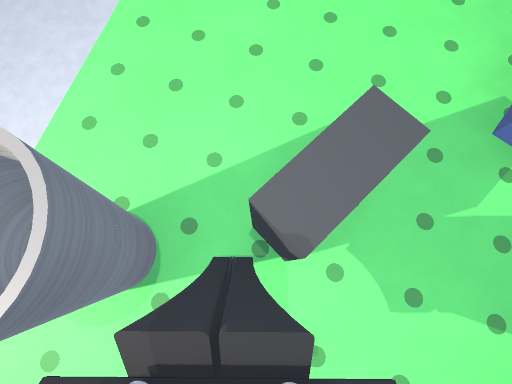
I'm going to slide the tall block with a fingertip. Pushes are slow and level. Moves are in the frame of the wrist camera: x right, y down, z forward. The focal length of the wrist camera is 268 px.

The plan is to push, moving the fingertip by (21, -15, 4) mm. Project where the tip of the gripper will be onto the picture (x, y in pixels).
(284, 233)

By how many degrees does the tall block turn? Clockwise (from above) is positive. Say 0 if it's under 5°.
0

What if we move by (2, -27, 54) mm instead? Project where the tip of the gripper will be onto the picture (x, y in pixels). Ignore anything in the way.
(243, 200)

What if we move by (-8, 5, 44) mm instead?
(225, 257)

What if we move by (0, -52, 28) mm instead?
(238, 153)
